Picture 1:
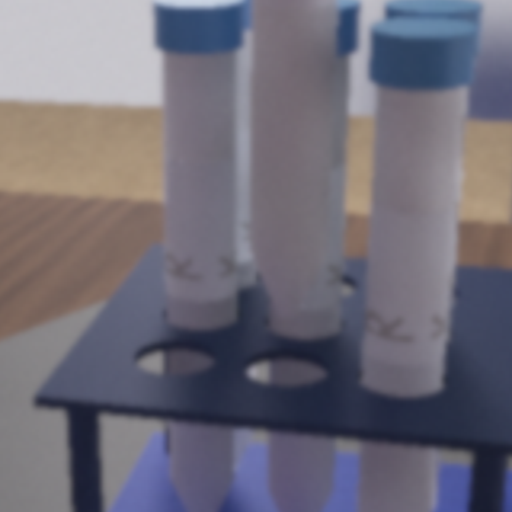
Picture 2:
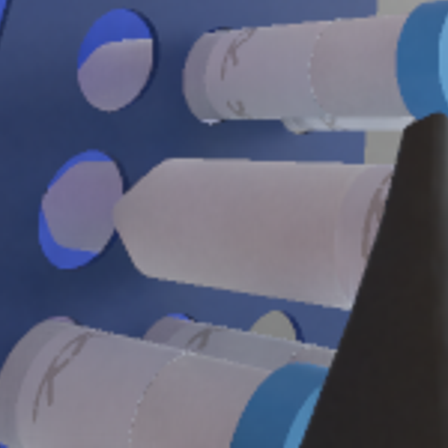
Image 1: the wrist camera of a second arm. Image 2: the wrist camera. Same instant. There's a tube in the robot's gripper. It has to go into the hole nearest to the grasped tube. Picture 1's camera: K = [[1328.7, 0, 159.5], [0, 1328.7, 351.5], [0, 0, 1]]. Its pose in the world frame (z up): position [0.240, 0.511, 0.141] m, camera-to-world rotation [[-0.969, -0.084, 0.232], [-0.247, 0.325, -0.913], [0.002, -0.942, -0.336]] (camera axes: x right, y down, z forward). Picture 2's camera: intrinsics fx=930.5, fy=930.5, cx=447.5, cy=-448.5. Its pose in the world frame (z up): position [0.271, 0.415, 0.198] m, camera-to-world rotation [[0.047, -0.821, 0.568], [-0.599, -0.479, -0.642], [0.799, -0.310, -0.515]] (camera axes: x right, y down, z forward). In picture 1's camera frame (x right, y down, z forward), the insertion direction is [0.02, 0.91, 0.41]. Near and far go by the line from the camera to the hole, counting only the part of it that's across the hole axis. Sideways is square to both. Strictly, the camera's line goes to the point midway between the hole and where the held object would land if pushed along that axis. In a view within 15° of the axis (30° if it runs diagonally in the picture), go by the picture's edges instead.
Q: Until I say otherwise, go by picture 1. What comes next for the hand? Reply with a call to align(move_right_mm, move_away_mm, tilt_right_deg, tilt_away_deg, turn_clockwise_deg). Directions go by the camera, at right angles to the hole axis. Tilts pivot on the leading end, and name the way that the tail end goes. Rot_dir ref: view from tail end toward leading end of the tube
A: align(0.0, 0.0, 0, 0, 0)
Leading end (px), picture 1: (287, 314)
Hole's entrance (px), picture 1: (286, 366)
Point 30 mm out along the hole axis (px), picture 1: (290, 174)
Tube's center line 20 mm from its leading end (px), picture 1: (290, 184)
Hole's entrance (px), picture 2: (86, 208)
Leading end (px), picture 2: (122, 212)
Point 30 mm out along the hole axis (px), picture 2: (227, 221)
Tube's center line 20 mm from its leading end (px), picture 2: (219, 221)
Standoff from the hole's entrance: 8.6 mm
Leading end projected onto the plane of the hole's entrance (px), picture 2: (86, 208)
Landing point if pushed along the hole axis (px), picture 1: (286, 366)
